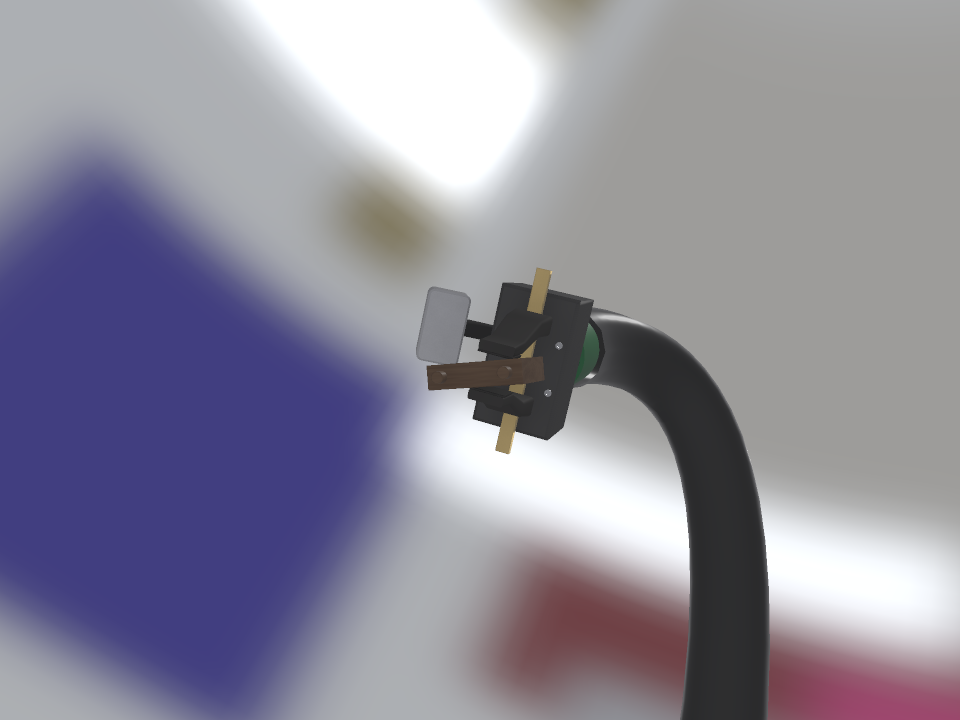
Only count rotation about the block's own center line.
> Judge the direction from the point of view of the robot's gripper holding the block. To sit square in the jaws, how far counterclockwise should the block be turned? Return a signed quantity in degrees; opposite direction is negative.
19
